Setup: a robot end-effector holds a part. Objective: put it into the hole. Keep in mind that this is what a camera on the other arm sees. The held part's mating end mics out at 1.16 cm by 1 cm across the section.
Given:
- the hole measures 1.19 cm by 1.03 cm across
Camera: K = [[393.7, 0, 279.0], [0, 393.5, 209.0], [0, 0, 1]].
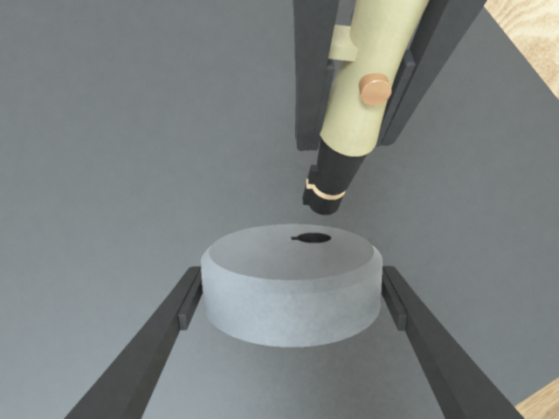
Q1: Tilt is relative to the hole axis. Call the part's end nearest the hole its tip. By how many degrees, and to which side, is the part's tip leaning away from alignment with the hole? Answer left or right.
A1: 11 degrees, left

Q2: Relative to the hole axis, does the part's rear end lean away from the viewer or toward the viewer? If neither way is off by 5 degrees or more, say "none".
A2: Toward

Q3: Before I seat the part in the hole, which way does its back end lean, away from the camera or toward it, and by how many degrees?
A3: Toward the camera, by 37 degrees.

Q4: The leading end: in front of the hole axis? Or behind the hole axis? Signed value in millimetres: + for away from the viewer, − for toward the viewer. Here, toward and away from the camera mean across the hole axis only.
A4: 3.8
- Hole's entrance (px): [313, 237]
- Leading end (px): [323, 203]
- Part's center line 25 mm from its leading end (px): [343, 143]
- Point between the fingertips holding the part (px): [343, 142]
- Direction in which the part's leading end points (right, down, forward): [-0.12, 0.62, 0.78]
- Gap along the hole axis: 10.0 mm
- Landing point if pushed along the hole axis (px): [322, 234]
